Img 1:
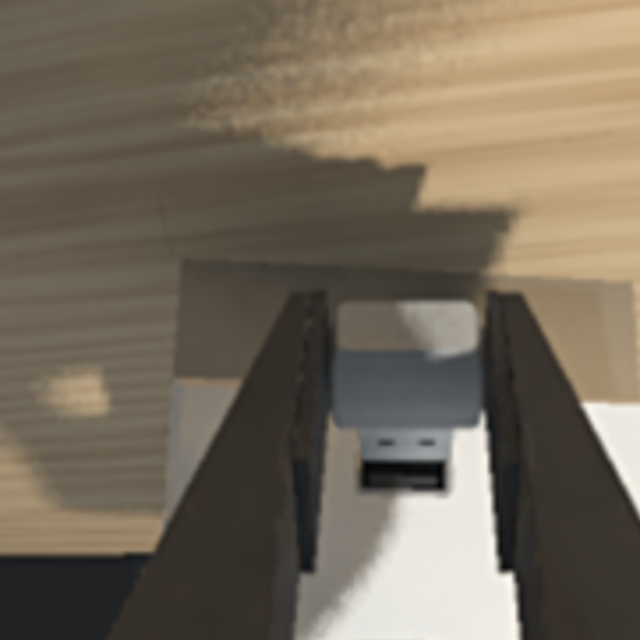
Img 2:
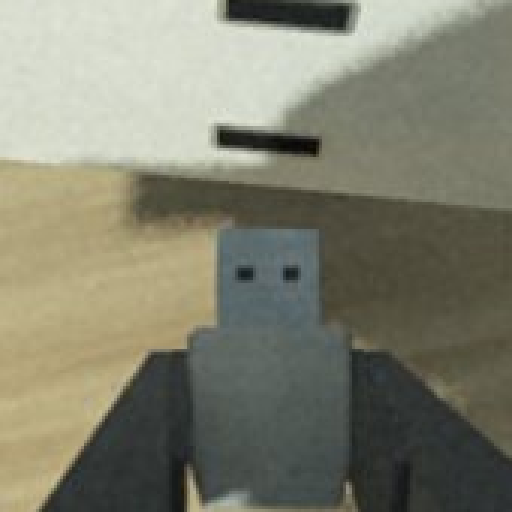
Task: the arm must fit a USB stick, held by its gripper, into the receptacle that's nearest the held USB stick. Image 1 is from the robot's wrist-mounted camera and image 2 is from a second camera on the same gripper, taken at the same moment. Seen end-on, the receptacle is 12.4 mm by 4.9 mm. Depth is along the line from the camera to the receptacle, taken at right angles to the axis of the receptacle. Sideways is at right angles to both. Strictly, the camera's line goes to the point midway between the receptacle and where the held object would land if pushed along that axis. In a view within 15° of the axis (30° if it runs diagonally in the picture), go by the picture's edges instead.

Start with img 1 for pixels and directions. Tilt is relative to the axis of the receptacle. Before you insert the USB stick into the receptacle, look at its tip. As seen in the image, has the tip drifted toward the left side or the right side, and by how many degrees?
The right side, 9 degrees
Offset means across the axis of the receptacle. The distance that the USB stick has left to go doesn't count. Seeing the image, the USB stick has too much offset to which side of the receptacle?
The left
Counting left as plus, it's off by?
1 mm
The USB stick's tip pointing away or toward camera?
toward
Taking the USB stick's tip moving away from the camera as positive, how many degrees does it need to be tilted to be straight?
5°
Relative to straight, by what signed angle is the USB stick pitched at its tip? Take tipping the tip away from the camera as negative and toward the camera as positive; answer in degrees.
+5°
